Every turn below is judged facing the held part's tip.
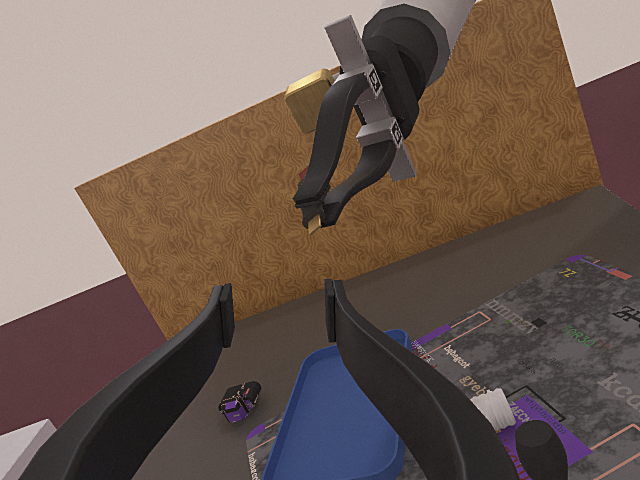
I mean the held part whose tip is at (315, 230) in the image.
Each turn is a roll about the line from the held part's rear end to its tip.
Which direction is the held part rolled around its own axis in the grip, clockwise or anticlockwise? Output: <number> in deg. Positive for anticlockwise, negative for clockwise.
17
